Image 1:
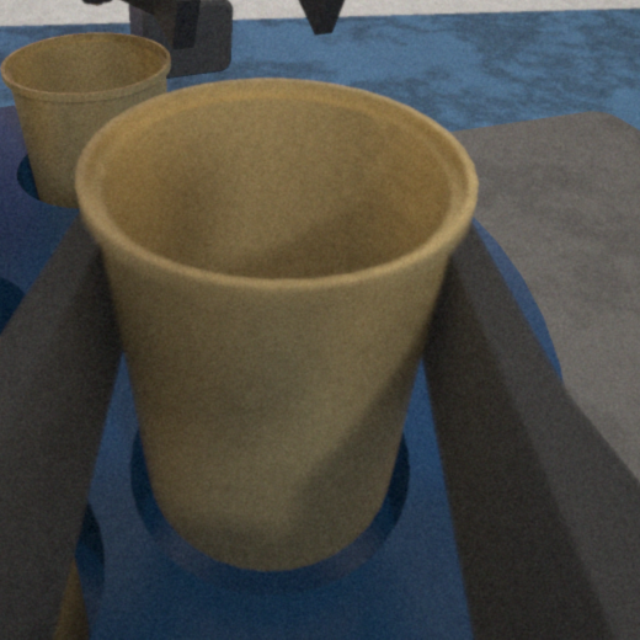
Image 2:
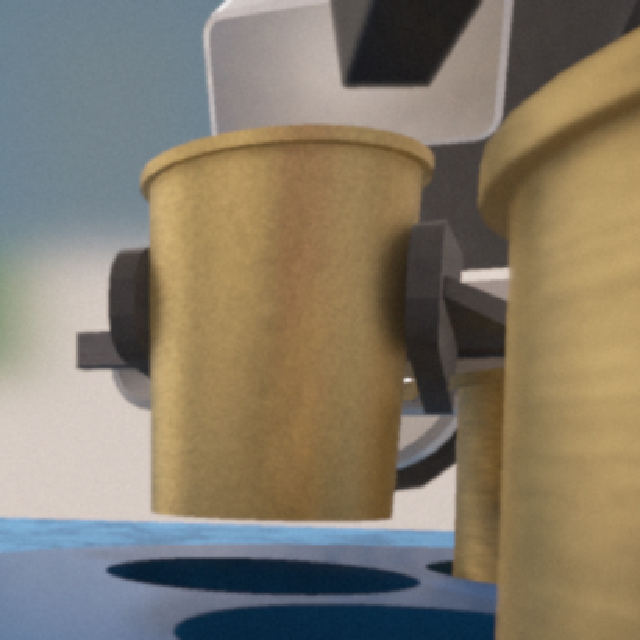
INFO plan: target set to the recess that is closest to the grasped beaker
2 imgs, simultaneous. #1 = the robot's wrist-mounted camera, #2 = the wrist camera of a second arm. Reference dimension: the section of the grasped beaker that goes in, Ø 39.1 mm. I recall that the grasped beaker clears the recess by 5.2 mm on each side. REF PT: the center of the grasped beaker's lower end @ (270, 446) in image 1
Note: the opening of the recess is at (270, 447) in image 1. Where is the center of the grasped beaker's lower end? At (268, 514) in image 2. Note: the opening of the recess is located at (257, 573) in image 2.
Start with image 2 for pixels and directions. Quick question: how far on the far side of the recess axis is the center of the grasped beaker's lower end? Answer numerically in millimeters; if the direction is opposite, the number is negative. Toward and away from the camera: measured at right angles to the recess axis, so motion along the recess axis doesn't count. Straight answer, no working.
6.1

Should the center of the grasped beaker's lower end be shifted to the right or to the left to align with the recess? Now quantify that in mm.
Left, 1.4 mm

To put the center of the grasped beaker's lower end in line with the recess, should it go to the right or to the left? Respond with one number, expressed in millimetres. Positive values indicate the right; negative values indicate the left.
-1.4
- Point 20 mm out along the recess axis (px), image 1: (272, 372)
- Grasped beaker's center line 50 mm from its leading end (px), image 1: (277, 190)
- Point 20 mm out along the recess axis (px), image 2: (262, 449)
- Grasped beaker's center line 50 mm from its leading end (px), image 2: (280, 205)
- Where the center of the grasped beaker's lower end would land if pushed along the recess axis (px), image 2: (266, 569)
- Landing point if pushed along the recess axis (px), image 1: (269, 480)
